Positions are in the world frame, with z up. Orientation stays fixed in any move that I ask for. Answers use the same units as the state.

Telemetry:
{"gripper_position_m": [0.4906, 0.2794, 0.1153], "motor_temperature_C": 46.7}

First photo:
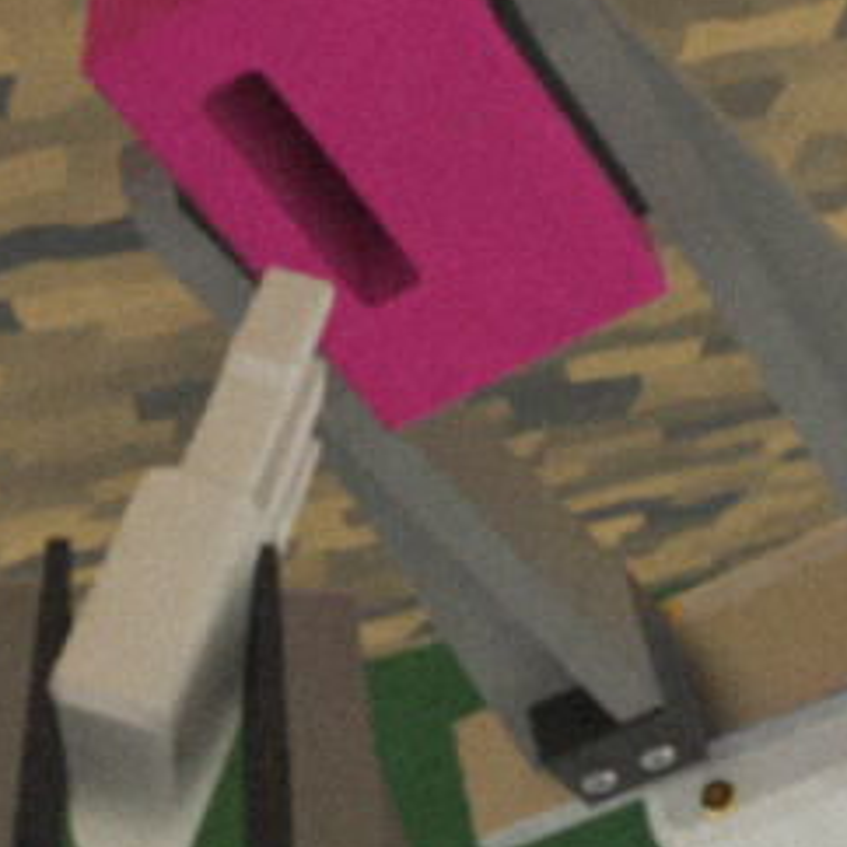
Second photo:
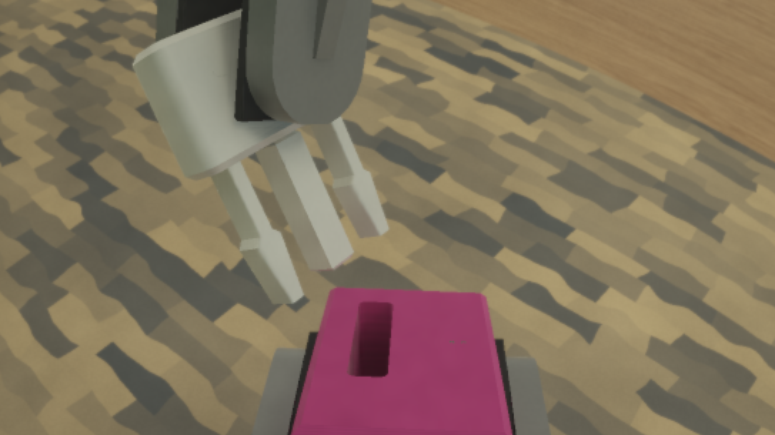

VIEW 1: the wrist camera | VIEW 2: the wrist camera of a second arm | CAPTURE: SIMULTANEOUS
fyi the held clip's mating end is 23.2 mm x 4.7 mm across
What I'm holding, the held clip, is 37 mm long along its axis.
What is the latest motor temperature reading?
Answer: 46.7 C
